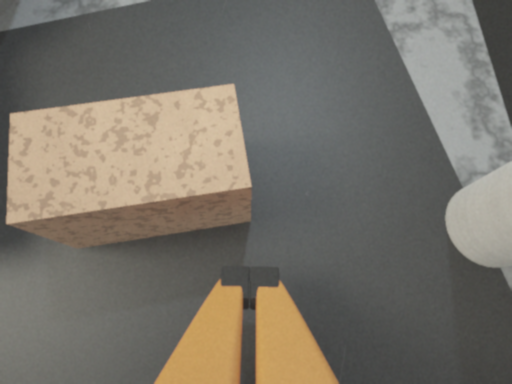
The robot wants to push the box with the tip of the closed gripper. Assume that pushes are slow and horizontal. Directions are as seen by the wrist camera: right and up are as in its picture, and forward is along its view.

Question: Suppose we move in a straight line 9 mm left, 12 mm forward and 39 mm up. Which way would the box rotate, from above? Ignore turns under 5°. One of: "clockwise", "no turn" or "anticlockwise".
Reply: anticlockwise

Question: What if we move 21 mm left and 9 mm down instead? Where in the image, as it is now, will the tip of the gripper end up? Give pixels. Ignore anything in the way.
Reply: (198, 293)

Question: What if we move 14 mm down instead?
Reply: (250, 307)
